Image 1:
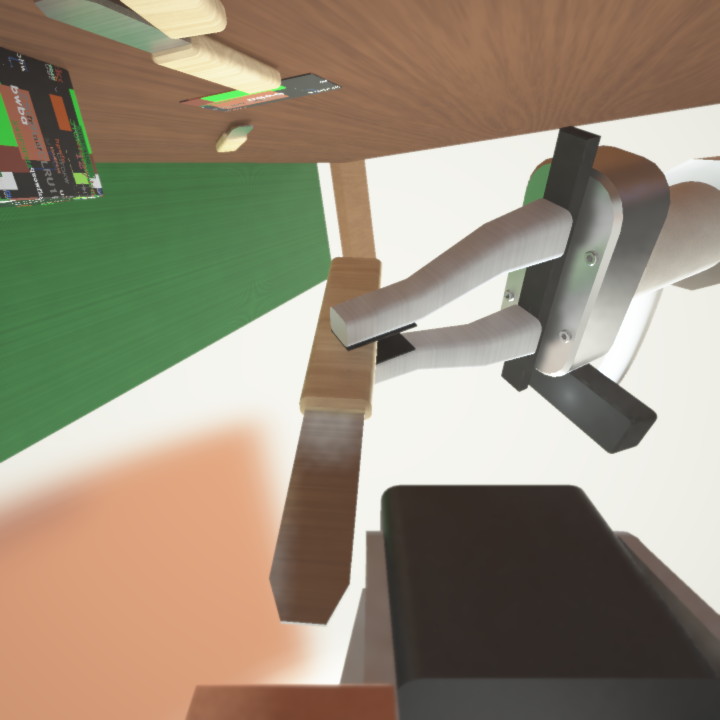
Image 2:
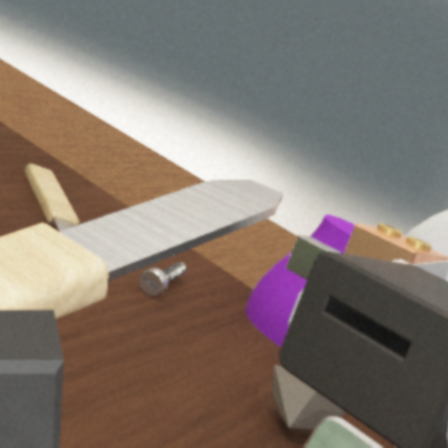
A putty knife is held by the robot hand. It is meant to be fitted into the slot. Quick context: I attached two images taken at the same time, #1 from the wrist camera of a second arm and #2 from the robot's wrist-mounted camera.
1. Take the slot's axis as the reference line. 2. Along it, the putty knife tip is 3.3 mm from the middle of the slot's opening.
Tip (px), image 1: (303,624)
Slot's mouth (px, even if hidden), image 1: (466,566)
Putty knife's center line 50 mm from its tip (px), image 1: (332,430)
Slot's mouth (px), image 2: (364,326)
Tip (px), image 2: (266,187)
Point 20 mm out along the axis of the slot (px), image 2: (304,321)
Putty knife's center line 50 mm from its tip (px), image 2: (101,248)
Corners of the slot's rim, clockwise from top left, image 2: (328,296), (409,342), (402,358), (322,311)
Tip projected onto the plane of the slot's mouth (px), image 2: (275,189)
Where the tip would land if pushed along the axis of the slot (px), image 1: (301,638)
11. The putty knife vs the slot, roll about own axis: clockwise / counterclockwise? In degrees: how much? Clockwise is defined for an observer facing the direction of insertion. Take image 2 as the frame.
Counterclockwise, 1.0 degrees
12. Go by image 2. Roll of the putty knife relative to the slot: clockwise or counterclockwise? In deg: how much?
Counterclockwise, 1.0 degrees
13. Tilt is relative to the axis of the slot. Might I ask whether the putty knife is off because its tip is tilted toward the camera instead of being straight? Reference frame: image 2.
Yes
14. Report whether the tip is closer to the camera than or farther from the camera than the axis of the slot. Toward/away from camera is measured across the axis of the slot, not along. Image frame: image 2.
Farther
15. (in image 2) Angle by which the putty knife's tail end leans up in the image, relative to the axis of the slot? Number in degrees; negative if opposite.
-21.6
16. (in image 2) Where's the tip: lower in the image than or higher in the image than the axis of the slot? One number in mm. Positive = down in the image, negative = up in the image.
-25.7
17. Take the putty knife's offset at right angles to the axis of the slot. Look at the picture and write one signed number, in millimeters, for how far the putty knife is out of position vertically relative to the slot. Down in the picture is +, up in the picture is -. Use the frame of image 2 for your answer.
-25.7 mm
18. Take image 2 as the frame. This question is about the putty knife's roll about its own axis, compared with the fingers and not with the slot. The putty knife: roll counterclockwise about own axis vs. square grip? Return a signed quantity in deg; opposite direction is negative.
+1.0
